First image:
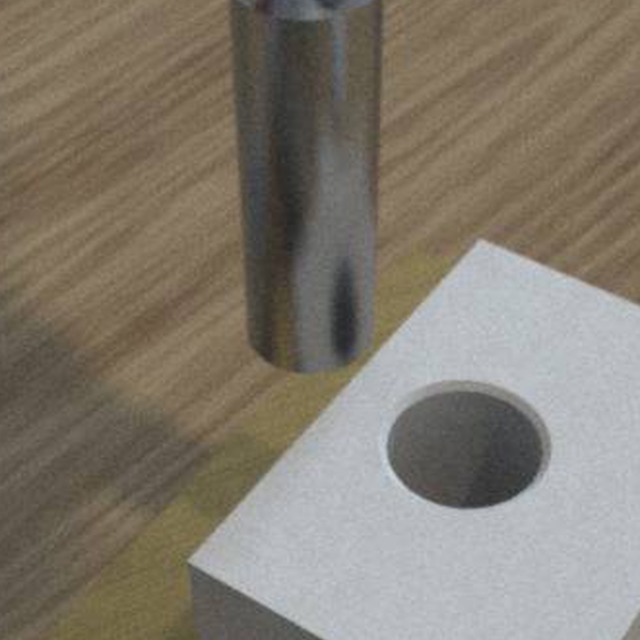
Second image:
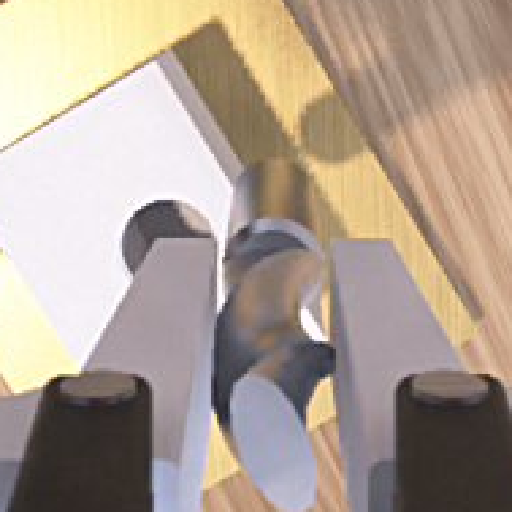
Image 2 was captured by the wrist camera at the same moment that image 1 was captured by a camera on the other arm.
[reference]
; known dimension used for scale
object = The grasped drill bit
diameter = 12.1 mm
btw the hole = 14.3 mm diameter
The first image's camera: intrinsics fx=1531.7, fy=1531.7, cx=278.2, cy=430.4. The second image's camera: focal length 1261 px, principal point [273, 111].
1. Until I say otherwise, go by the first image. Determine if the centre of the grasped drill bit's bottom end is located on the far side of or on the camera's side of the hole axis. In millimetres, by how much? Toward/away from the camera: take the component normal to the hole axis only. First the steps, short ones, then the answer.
The first image: leading end at [310, 336], hole at [464, 442]
The second image: leading end at [273, 196], hole at [167, 246]
Let g be the gap along the axis, d the offset away from the first image's camera, and s the offset to the right in the first image
s ≈ -14.6 mm
In the first image it looks 8.9 mm out along the axis: 0.65 g + 0.75 d + 0.06 s = 8.9
In the second image it looks 12.2 mm across the axis (right is positive): 0.99 d - 0.13 s = 12.2
Solving: g = 3.0 mm, d = 10.4 mm
Answer: Far side, 10.4 mm

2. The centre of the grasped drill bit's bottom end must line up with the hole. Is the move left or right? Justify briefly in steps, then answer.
Leading end at [310, 336], hole at [464, 442]
Gap along the axis ≈ 3.0 mm
Pushed straight in, it lands at [311, 358]
Its miss has a component of 154.9 px left
Scale that way ≈ 10.64 px/mm
Offset = 154.9 / 10.64 = 14.6 mm
Answer: Right

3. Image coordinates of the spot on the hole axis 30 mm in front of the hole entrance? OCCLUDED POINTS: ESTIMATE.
[485, 188]

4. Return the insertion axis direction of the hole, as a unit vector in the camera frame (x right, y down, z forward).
[0.04, 0.66, 0.75]

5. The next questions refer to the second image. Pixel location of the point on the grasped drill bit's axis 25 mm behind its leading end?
[273, 238]

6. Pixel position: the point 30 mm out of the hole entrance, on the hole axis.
[147, 302]

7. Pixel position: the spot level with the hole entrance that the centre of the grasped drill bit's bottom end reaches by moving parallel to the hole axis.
[273, 192]

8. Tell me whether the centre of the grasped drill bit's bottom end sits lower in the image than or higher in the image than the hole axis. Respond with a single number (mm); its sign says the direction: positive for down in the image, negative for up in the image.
-8.2
